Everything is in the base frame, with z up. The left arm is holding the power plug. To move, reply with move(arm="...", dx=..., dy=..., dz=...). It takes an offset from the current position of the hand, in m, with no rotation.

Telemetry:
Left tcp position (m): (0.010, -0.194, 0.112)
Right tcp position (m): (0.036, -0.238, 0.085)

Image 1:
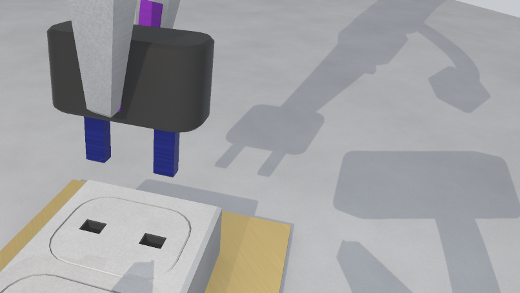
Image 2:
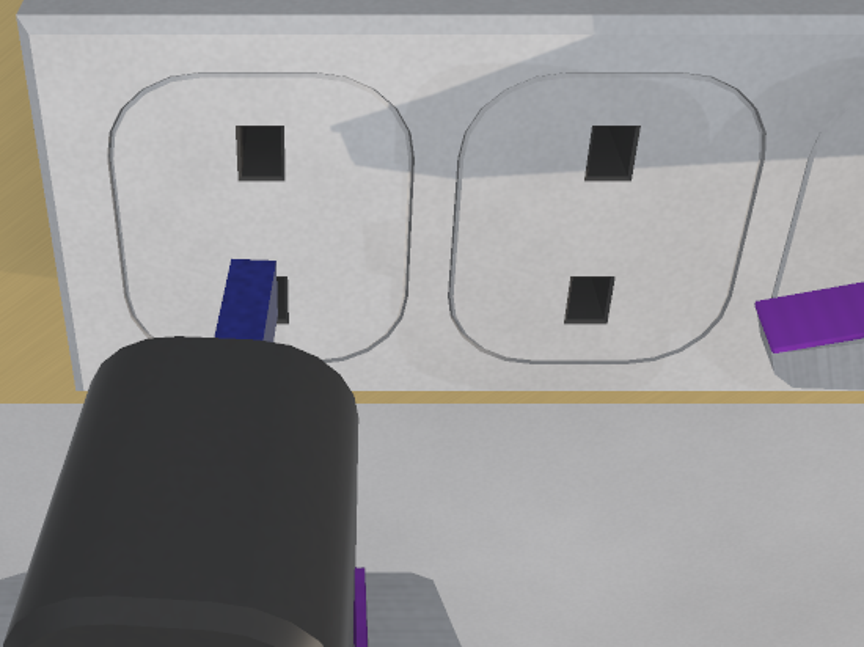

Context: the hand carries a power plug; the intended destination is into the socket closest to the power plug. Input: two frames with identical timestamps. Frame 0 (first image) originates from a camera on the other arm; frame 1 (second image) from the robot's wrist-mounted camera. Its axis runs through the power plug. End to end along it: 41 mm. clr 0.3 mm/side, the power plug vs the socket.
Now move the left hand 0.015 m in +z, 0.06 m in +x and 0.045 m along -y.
move(arm="left", dx=0.060, dy=-0.045, dz=0.015)

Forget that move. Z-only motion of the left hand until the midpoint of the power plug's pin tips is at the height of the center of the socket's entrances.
move(arm="left", dx=0.000, dy=0.000, dz=-0.028)
